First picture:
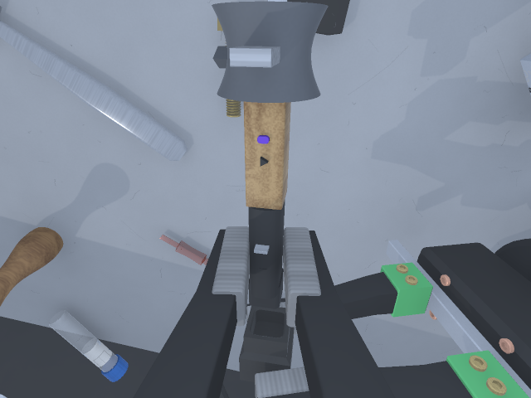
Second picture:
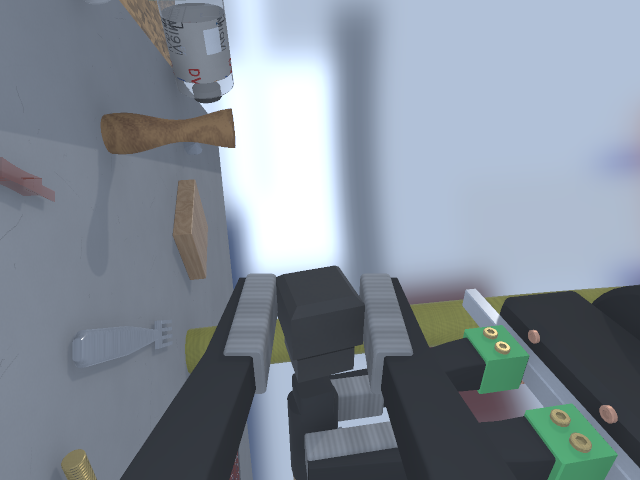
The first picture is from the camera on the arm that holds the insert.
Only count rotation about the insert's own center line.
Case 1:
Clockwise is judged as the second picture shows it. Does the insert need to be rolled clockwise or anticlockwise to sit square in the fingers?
clockwise
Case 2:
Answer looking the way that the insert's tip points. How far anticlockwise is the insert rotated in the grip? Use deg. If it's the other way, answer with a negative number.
-10
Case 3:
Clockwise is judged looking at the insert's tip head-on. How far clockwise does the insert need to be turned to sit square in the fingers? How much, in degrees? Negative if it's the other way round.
10
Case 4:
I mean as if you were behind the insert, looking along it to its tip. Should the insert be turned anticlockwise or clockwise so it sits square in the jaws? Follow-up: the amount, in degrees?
anticlockwise, 10°
